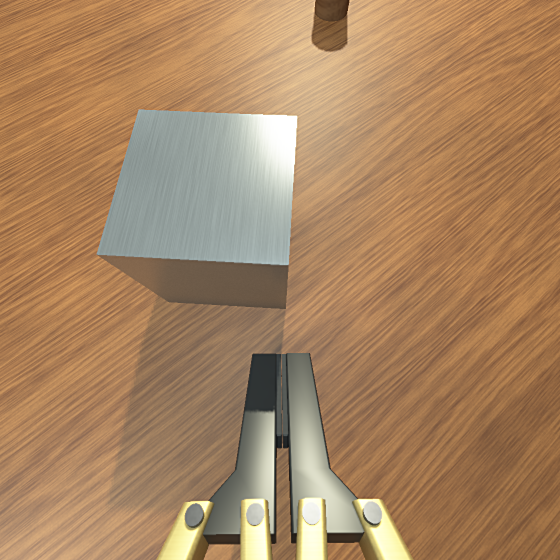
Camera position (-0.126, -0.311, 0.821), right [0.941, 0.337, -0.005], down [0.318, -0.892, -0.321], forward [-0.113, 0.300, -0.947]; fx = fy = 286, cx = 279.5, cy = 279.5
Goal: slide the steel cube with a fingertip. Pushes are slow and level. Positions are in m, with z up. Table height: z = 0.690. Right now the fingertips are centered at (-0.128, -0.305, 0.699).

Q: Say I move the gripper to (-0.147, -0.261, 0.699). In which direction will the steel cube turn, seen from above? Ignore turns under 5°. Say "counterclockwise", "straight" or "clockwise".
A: counterclockwise

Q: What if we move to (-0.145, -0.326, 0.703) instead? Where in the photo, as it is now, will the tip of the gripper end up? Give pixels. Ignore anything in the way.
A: (221, 396)

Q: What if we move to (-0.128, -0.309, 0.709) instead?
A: (277, 370)

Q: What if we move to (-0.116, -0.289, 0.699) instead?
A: (319, 331)

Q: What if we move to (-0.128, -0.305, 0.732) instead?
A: (281, 354)
